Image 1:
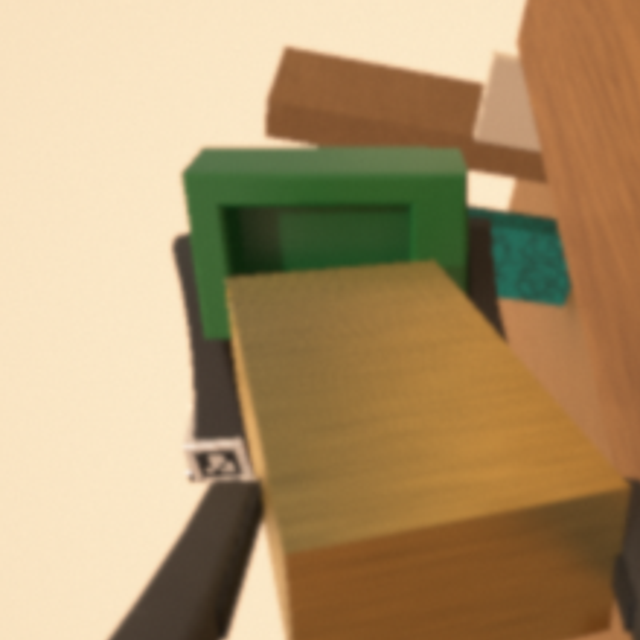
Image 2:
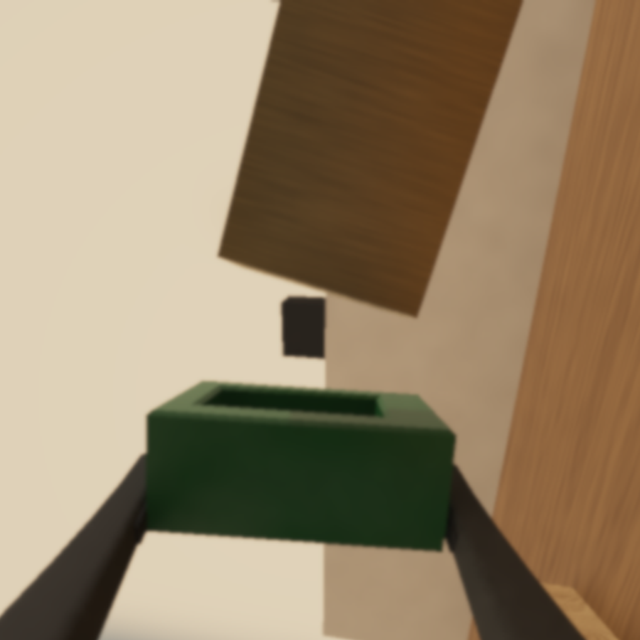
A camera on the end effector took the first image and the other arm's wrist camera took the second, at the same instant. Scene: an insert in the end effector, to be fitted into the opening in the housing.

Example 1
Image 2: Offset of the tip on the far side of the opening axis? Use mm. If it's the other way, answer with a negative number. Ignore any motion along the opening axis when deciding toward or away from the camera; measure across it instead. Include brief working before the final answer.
Image 2: tip at (319, 290), opening at (295, 399)
Image 1: tip at (337, 323), opening at (321, 257)
Let g be the gap along the axis, d the offset away from image 2's camera, and s the offset to the right in image 2
s ≈ 4.0 mm
In image 2 it looks 24.2 mm out along the axis: 0.98 g + 0.2 d = 24.2
In image 1 it looks 12.4 mm out along the axis: 0.35 g - 0.9 d - 0.26 s = 12.4
Solving: g = 25.7 mm, d = -4.9 mm
Answer: -4.9
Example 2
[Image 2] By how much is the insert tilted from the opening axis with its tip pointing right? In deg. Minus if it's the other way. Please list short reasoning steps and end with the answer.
Tip at (319, 290)
50 mm back along its center line: (391, 43)
If it were straight, that would be at (335, 32)
The difference has a component of 56.9 px right
At about 5.02 px/mm, that's 56.9 / 5.02 = 11.3 mm
Its tail end leans asin(11.3 / 50) = 13° that way, so its tip points left
Answer: -13
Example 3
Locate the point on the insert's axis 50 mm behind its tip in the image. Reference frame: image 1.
(398, 452)
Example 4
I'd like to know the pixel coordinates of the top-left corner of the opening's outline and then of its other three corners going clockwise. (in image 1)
(222, 207), (411, 206), (413, 303), (234, 307)
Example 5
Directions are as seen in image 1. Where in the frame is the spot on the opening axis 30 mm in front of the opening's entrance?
(312, 310)
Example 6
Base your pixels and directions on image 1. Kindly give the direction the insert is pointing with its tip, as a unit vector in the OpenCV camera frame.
[-0.35, -0.43, 0.83]
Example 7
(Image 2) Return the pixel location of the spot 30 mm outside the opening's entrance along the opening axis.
(302, 270)
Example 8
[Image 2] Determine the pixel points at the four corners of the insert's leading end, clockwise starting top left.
(216, 256), (417, 318), (401, 316), (241, 267)
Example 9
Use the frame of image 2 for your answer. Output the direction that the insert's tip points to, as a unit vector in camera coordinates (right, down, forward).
[-0.29, 0.94, 0.18]
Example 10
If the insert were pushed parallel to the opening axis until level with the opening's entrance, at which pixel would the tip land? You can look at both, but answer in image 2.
(312, 404)
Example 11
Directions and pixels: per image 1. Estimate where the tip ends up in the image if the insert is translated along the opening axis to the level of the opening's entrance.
(342, 277)
